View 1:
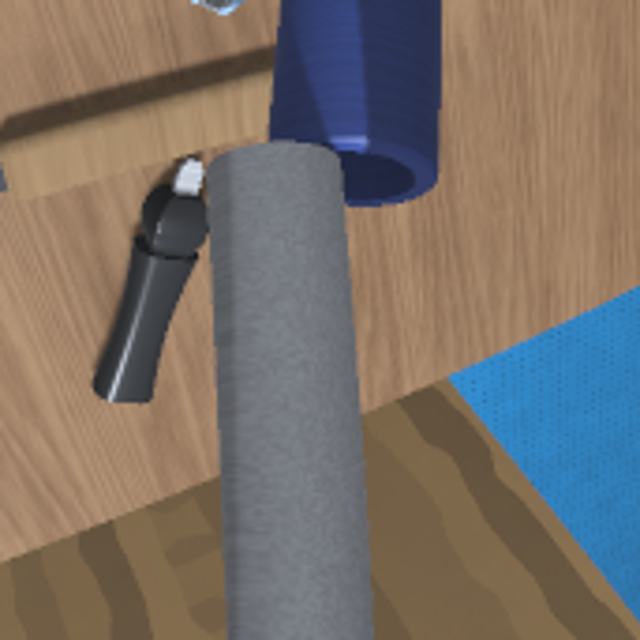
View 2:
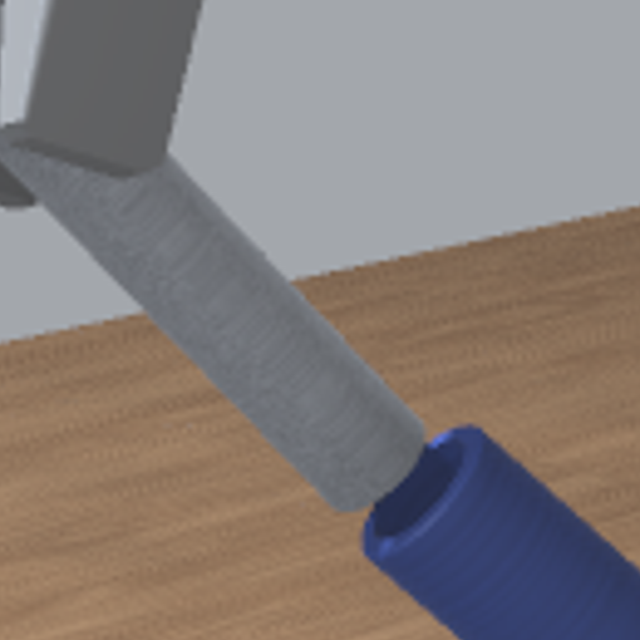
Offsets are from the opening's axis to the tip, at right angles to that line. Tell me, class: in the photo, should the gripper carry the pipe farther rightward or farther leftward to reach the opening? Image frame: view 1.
It should carry it farther rightward.
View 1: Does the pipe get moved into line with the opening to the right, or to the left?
right
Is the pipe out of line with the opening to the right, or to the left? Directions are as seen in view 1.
left
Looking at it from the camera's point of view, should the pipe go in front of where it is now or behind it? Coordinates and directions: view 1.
behind
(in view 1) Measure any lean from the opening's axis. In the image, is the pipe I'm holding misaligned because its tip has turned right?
No
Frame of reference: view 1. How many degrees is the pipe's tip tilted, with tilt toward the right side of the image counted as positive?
-8.8°
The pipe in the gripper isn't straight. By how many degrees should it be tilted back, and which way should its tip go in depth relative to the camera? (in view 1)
1.7°, tip away from the camera
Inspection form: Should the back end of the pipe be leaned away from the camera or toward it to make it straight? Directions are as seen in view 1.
The back end should be leaned 1.7° toward the camera.
